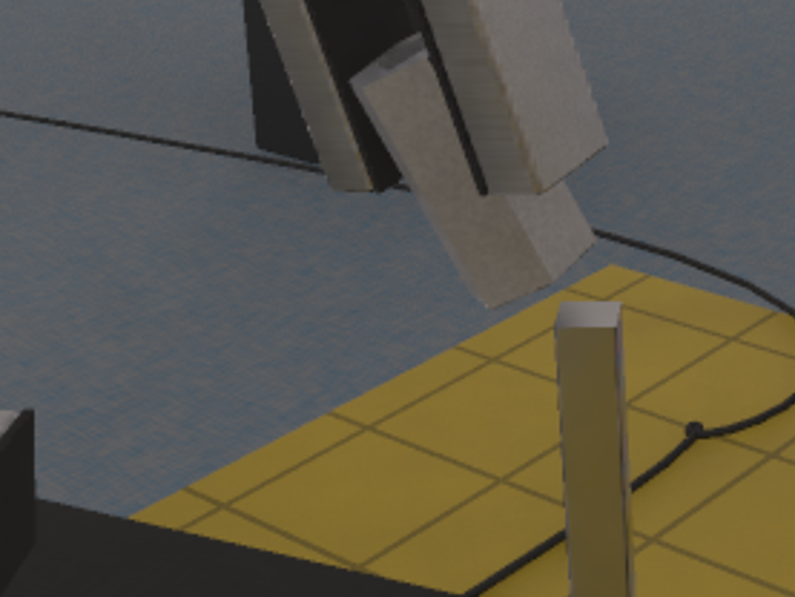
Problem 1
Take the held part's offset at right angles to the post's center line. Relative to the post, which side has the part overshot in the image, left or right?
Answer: Left
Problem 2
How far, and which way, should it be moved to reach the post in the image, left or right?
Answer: 5 mm right
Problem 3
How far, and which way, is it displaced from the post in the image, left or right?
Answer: 5 mm left
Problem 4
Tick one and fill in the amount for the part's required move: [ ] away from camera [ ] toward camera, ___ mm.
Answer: Toward camera, 5 mm
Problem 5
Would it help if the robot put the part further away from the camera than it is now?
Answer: No
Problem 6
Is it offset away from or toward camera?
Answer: Away
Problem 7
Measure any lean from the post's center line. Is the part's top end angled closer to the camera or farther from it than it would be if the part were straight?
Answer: It's angled farther from the camera.
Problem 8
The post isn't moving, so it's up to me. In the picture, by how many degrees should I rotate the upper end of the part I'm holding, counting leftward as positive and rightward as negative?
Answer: -25°
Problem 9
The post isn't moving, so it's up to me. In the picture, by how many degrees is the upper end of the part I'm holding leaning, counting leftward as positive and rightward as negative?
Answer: 25°
